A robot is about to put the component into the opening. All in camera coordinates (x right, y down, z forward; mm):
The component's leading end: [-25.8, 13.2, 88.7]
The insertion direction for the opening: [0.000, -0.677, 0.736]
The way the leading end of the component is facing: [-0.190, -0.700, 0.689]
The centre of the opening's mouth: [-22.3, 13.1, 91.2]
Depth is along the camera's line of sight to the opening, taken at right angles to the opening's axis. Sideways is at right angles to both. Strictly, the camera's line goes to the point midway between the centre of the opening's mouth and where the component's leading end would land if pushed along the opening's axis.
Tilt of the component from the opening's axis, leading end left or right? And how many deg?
left, 11°
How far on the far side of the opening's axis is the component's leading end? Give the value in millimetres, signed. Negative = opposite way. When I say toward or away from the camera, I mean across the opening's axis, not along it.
-0.4
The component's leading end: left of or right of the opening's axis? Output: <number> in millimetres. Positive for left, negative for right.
3.9
